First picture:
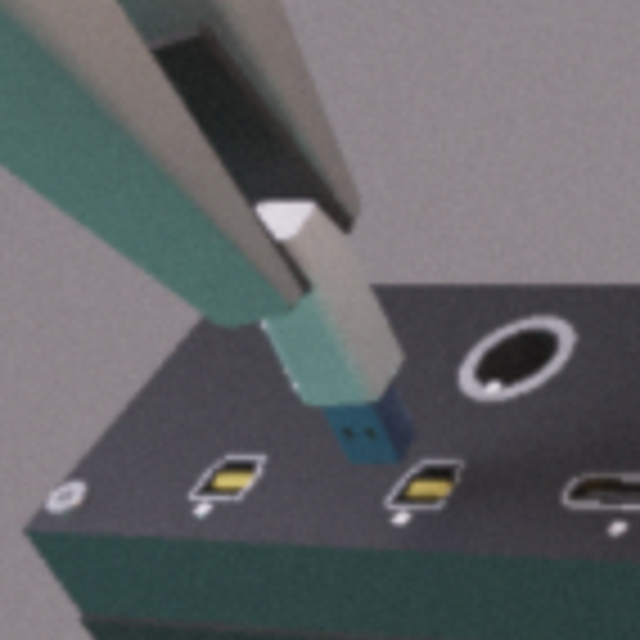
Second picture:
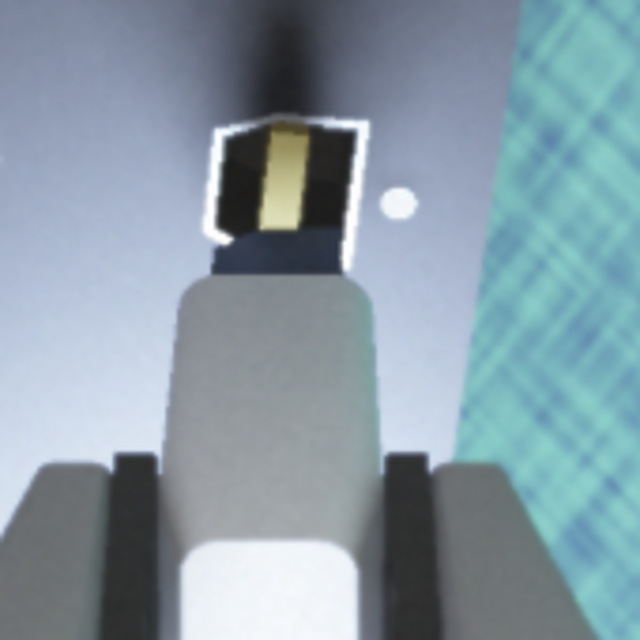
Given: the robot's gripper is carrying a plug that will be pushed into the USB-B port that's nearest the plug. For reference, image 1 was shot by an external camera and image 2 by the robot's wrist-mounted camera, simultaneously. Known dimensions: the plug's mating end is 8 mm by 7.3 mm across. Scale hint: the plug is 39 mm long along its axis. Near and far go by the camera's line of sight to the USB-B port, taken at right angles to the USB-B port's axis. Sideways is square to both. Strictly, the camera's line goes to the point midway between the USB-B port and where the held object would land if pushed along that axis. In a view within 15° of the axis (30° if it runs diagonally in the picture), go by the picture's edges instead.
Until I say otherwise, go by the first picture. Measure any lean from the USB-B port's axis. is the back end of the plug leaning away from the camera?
no
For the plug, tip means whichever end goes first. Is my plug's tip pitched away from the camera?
Yes.
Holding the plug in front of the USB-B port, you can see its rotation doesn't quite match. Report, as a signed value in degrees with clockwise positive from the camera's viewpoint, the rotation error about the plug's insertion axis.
-6.2 degrees
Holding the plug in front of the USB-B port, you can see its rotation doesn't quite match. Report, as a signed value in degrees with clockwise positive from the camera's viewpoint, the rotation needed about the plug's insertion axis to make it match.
+6.2 degrees
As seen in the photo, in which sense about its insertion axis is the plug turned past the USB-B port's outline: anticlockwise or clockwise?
anticlockwise
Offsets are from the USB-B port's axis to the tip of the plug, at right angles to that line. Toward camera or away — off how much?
2.5 mm away from the camera.
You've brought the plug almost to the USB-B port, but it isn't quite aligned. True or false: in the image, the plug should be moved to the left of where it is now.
False
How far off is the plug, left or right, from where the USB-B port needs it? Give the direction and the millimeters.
2.1 mm left
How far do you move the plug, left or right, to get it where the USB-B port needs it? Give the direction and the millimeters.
2.1 mm right
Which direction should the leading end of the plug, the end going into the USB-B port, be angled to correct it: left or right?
right
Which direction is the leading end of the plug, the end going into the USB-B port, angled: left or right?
left
